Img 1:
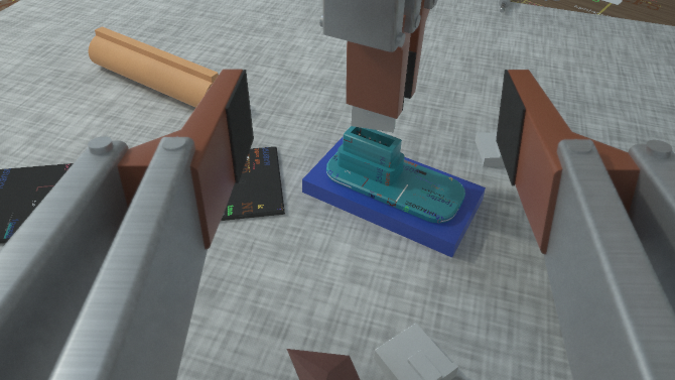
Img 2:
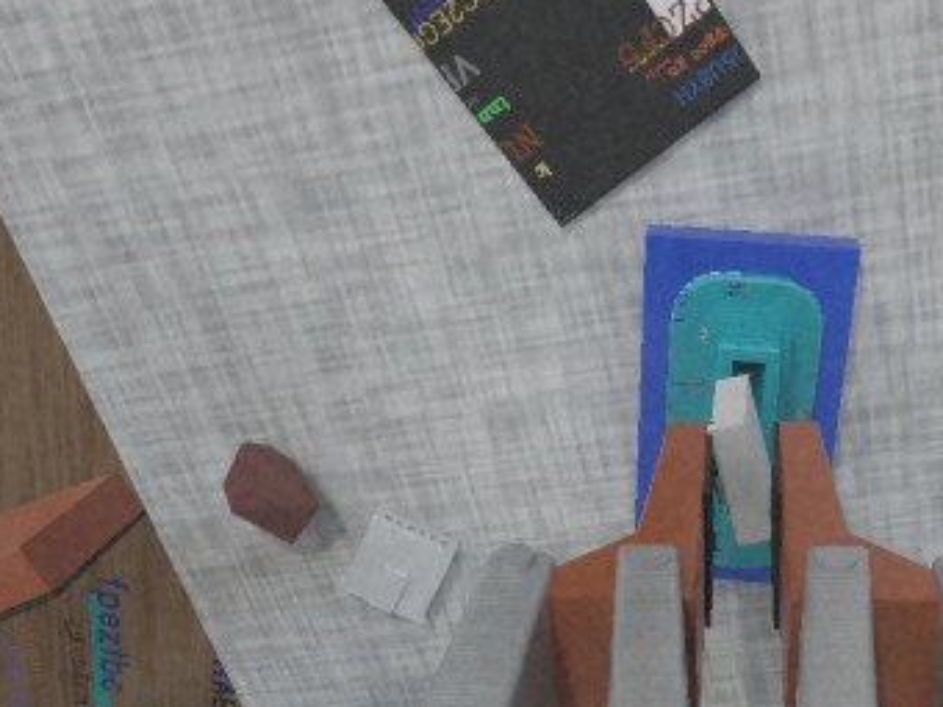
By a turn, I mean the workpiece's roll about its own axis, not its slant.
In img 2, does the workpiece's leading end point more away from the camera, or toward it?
away
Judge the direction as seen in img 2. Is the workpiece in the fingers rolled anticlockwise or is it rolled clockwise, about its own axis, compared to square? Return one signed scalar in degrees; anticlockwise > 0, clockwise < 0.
13
